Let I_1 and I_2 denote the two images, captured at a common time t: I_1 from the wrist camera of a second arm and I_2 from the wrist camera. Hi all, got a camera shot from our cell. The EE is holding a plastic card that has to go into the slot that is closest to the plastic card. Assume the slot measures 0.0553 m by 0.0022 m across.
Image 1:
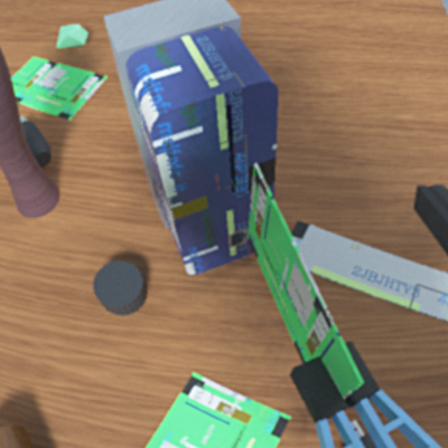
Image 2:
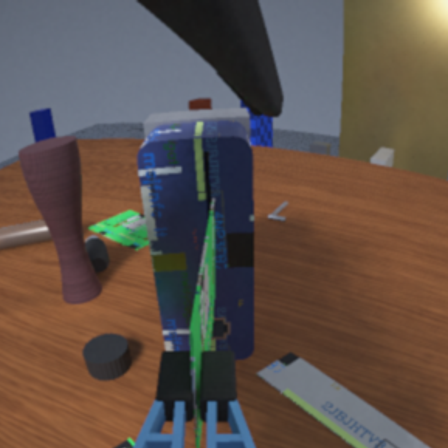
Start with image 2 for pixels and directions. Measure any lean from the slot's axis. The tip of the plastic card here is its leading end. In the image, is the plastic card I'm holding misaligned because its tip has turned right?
Yes

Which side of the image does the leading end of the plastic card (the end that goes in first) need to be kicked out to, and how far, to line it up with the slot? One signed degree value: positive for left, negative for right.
4°

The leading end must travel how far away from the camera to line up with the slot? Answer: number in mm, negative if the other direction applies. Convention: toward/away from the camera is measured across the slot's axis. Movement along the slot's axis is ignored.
-15.3

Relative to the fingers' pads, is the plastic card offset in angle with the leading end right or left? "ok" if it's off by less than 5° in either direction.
ok

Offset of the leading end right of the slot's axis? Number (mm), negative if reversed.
2.2

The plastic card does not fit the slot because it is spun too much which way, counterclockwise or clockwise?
clockwise

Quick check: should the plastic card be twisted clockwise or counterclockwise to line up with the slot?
counterclockwise
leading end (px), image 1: [251, 204]
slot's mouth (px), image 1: [232, 153]
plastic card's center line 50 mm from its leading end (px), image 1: [300, 311]
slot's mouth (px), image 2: [209, 209]
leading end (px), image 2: [213, 254]
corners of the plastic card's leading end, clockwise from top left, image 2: [212, 201], [214, 201], [214, 301], [212, 301]
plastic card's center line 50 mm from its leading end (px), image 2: [204, 325]
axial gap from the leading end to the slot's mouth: 16.1 mm
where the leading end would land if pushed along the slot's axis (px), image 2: [213, 238]
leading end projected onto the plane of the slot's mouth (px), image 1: [236, 175]

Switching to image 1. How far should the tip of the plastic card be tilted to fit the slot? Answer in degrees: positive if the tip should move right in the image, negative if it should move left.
-4°

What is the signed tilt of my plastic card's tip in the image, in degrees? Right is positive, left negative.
4°
